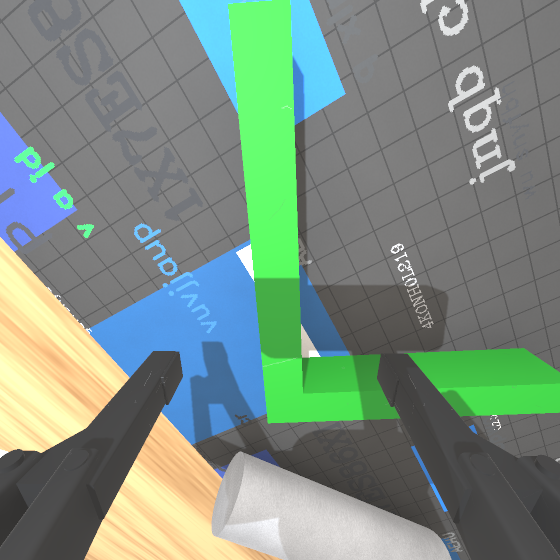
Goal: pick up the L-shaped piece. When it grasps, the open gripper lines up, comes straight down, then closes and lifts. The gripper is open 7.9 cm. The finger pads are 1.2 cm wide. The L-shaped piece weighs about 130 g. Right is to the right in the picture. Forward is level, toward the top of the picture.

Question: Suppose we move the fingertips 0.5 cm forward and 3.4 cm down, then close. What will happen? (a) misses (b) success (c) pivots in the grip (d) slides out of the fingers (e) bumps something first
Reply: b

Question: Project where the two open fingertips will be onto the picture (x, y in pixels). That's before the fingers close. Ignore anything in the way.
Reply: [204, 313] and [357, 314]

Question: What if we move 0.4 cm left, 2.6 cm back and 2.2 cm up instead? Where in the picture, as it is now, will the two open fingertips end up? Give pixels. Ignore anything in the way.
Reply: [156, 463] and [377, 466]

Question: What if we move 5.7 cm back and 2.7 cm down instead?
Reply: [211, 415] and [349, 416]

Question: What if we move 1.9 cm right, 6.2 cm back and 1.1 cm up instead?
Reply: [233, 496] and [411, 498]
